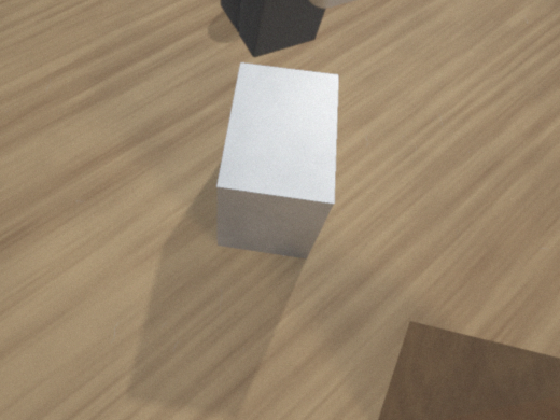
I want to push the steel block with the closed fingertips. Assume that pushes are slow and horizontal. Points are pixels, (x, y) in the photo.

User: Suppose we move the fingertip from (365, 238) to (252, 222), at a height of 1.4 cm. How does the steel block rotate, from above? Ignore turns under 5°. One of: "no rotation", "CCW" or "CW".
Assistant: CW

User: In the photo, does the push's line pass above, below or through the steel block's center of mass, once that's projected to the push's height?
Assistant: Below it
